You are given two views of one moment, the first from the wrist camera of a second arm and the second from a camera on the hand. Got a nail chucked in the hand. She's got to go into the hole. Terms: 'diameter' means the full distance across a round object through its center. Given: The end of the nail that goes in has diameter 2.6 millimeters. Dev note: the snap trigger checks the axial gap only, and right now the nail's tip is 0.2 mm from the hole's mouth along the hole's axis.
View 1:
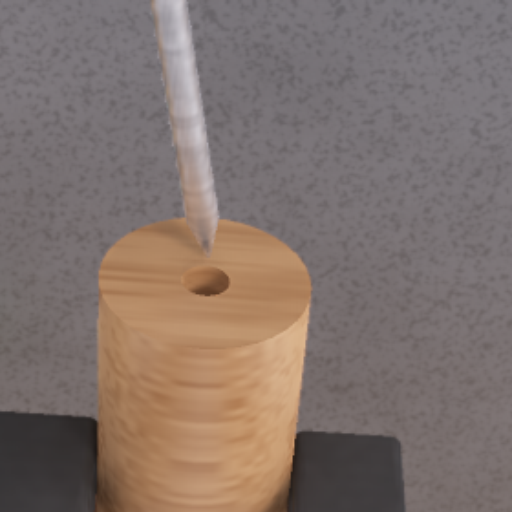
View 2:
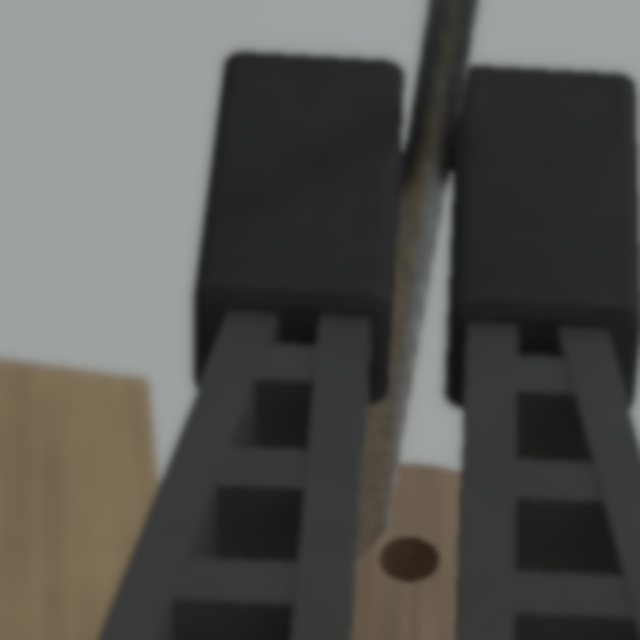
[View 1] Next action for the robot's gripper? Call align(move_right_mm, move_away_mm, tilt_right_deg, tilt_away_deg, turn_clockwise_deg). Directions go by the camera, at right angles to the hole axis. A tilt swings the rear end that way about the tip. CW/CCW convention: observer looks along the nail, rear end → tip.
align(-0.1, -2.9, 9, 4, 0)
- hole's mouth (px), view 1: (205, 280)
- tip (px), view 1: (208, 256)
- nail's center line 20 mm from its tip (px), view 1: (174, 40)
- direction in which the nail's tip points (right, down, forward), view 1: [0.05, 0.64, 0.76]
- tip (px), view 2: (362, 554)
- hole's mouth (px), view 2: (409, 559)
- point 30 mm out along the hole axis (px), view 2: (428, 185)
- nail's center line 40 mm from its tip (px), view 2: (433, 124)
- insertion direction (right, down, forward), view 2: [-0.10, 0.74, 0.67]
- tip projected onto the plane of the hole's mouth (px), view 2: (362, 556)
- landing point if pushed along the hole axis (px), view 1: (208, 258)
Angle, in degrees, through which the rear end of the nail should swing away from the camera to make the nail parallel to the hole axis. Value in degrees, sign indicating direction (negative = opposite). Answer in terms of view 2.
+9.5
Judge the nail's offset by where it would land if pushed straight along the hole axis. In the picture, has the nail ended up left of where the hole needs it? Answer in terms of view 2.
Yes
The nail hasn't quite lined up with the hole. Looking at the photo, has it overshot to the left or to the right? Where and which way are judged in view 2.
It has overshot to the left.
